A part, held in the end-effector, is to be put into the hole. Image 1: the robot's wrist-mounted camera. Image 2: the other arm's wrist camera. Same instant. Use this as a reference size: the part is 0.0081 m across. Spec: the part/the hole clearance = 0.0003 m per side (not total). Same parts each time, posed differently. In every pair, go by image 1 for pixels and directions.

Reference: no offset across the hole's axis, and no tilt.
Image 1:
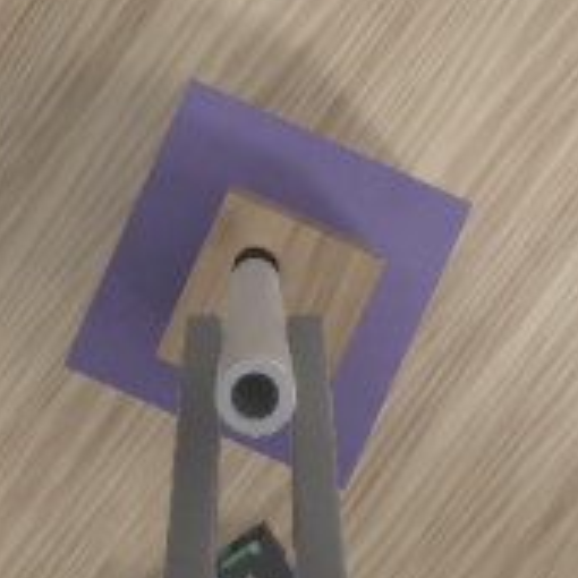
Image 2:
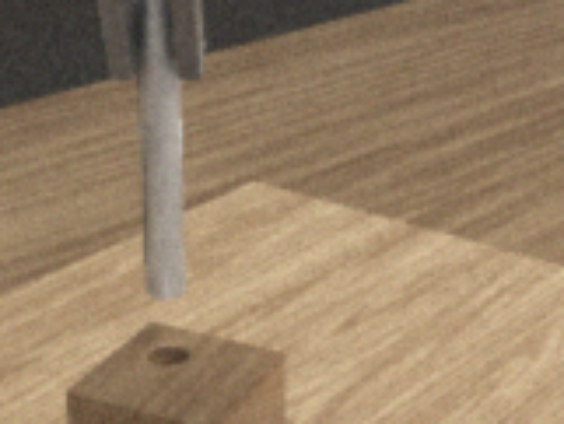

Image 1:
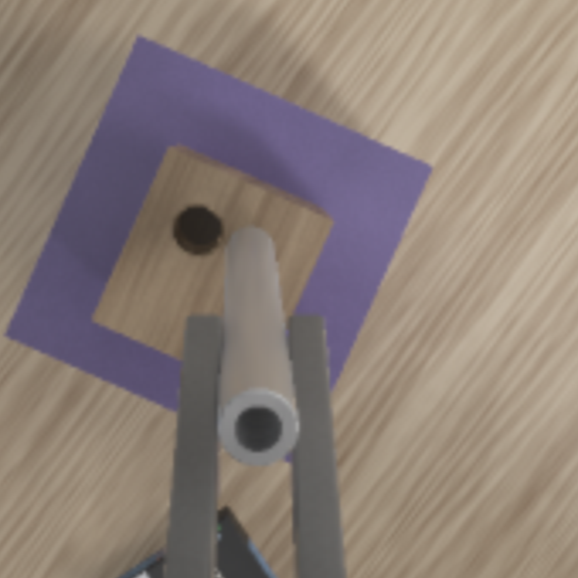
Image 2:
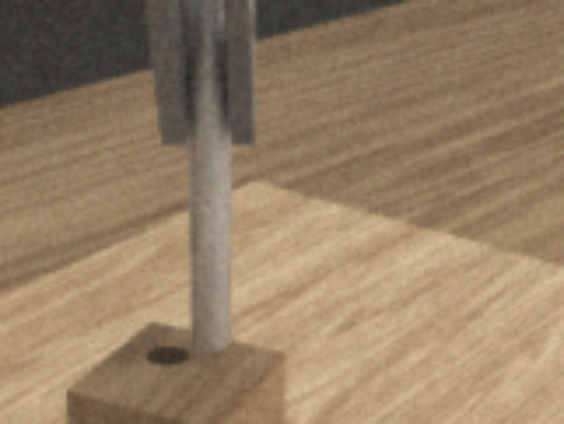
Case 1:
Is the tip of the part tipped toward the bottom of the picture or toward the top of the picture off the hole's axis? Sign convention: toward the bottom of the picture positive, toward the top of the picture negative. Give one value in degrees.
-7
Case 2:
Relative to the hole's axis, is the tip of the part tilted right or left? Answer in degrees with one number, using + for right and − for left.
-1
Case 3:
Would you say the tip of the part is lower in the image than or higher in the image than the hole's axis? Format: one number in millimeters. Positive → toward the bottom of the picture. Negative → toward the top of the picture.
+2.7
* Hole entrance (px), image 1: (197, 230)
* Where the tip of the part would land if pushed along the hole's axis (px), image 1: (250, 246)

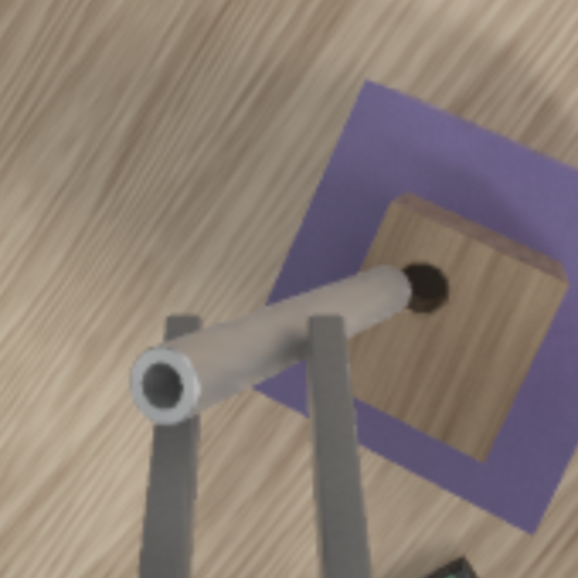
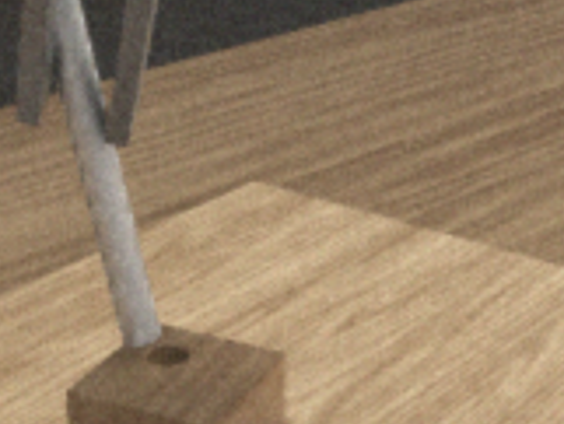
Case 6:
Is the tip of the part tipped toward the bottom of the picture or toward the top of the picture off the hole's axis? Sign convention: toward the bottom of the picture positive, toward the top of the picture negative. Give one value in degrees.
0
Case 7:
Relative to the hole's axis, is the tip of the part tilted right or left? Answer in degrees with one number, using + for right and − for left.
+11
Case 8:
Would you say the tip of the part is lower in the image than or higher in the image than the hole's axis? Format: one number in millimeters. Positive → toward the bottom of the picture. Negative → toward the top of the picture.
-0.2
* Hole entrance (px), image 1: (420, 288)
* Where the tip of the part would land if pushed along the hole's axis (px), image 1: (389, 286)

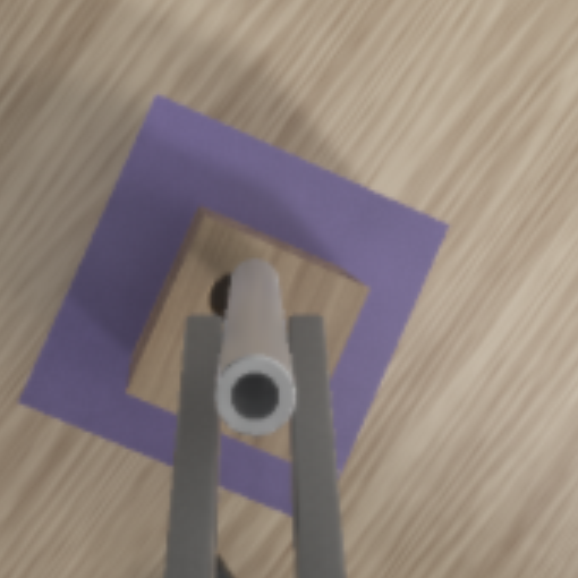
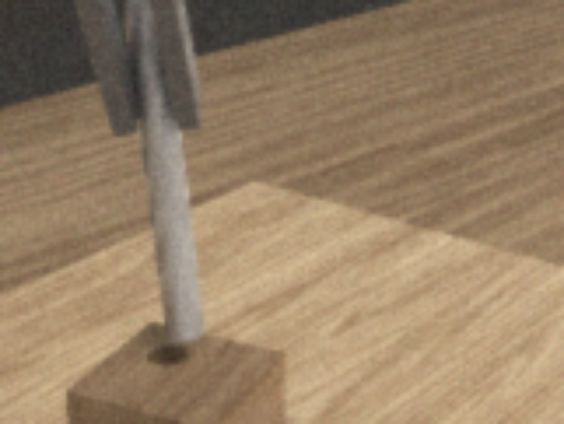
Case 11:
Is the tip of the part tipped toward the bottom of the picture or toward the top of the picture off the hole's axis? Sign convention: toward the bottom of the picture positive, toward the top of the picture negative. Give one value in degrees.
-1
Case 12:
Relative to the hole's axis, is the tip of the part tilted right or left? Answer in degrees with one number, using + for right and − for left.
+5
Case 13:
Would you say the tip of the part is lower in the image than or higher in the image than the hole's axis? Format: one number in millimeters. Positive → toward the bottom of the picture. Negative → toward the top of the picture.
-3.5
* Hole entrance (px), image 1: (233, 299)
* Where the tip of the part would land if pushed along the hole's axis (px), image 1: (253, 279)
